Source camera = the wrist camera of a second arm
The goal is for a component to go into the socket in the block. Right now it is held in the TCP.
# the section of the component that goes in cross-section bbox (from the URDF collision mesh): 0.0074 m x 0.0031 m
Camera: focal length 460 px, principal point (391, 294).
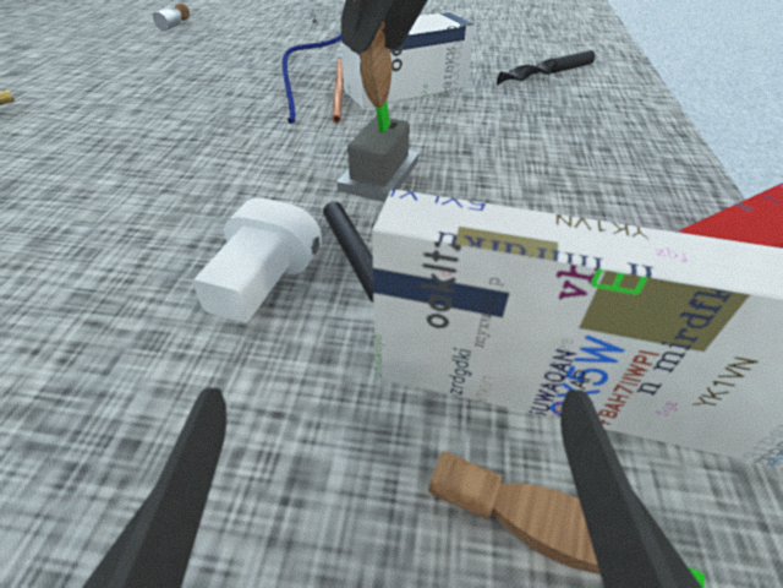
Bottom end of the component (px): (384, 128)
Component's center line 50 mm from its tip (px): (373, 43)
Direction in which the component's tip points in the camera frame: [0.09, 0.46, 0.88]
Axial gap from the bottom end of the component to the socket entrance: 1.5 mm
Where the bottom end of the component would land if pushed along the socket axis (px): (384, 131)
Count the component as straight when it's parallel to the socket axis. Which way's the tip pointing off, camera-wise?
Away from the camera.
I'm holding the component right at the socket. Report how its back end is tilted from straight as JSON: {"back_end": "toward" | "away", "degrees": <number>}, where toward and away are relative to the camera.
{"back_end": "toward", "degrees": 17}
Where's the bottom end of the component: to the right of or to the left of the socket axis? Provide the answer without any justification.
Left
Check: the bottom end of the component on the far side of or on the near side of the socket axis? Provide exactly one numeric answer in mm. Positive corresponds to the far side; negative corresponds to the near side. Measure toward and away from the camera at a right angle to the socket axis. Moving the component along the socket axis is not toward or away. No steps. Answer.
-7.2
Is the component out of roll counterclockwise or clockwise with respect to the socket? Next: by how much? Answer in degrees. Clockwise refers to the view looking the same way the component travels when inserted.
Can't tell exactly from this view: somewhere between 37° clockwise and 6° counterclockwise. I'd look again from closer, or from another side.
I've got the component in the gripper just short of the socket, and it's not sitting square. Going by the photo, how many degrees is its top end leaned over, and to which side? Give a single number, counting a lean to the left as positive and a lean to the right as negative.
6°
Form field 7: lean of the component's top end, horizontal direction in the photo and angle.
Left, 6°
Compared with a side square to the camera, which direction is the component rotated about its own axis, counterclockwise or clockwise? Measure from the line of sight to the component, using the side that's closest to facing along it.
Clockwise
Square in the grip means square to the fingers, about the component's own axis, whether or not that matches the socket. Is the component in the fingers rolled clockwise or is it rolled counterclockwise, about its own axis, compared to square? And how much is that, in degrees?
Can't tell exactly from this view: somewhere between 15° counterclockwise and 58° counterclockwise. A closer look or another angle would help.
